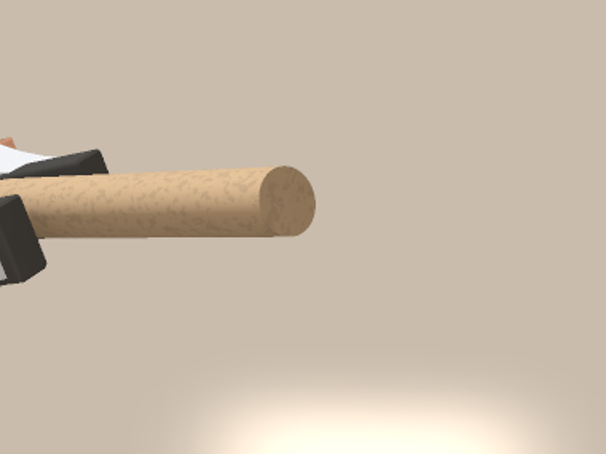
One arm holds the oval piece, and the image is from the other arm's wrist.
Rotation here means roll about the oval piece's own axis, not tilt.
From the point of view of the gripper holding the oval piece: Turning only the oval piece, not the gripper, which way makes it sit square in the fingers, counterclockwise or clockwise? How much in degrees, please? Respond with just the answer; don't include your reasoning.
clockwise, 28°

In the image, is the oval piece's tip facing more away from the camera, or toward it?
toward
